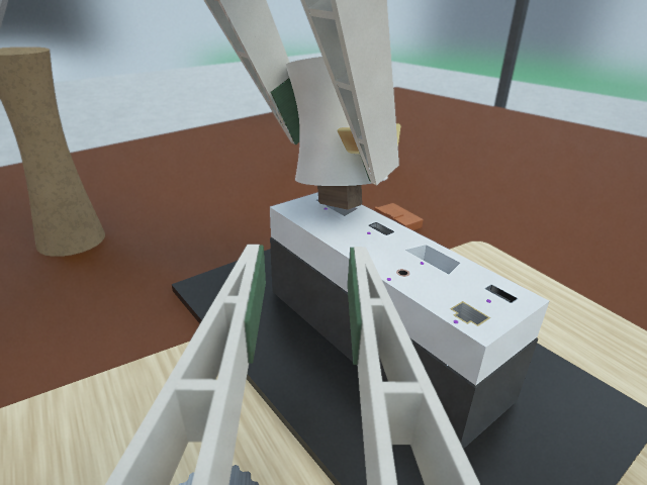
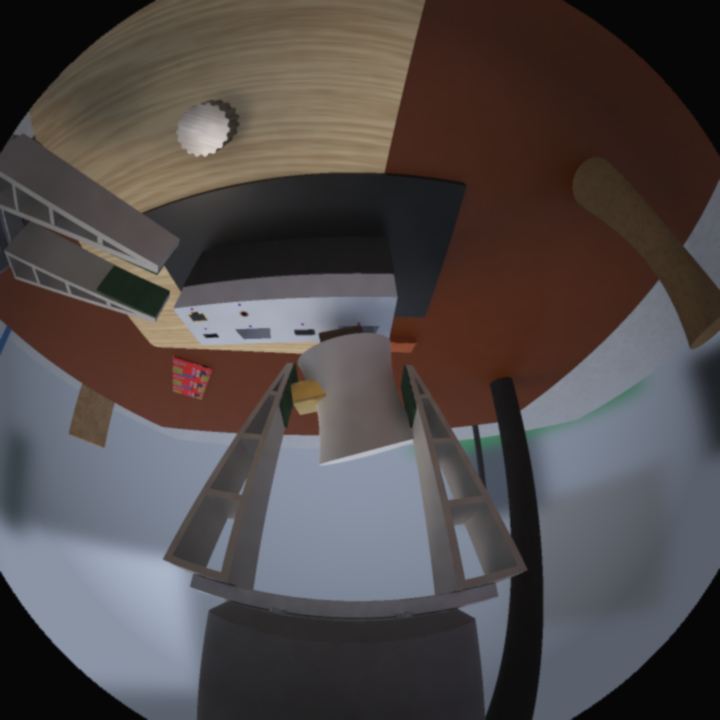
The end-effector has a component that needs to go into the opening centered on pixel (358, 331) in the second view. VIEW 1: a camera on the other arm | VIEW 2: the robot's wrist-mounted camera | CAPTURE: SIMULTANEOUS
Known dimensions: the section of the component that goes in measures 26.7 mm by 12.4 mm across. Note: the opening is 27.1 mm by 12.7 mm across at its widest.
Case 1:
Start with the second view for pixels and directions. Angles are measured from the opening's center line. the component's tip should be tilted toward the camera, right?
no

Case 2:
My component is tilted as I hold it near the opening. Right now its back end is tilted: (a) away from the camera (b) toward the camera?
a

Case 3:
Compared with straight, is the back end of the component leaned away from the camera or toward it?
Away from the camera

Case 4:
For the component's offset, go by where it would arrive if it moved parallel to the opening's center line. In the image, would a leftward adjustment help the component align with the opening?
No

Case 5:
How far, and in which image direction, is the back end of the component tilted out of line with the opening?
14° to the right

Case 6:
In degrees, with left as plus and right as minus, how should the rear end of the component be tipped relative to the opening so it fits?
+14°

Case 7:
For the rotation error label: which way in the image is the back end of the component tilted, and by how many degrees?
Right, 14°

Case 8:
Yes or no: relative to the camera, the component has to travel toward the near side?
No

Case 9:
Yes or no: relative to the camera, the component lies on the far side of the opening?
No

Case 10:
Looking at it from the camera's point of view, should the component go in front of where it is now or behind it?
behind
